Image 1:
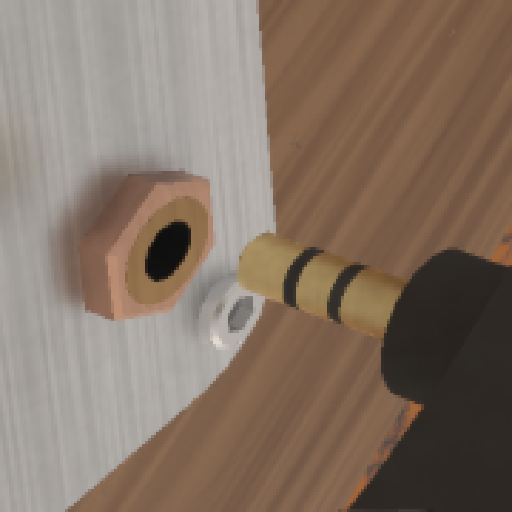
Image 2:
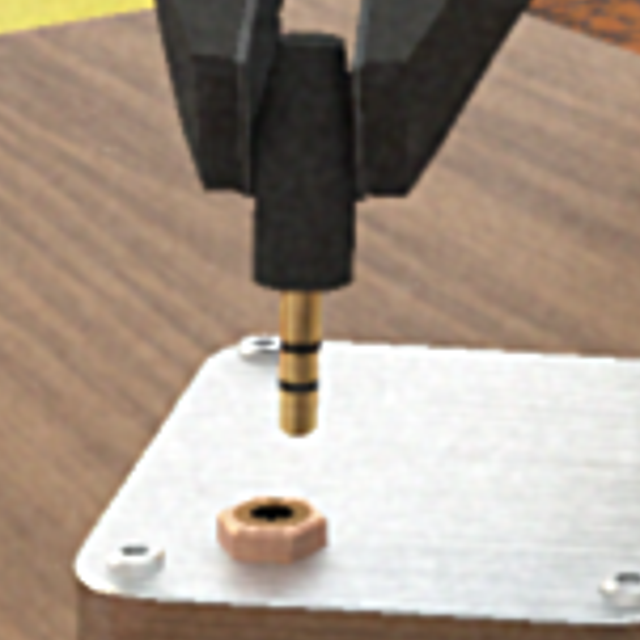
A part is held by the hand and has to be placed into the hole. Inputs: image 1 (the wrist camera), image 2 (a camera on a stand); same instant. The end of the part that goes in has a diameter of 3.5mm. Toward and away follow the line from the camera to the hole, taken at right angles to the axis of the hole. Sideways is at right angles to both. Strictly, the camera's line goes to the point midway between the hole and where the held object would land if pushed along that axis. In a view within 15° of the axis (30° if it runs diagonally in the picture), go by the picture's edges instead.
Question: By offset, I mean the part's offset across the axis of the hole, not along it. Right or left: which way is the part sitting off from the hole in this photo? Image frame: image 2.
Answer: right
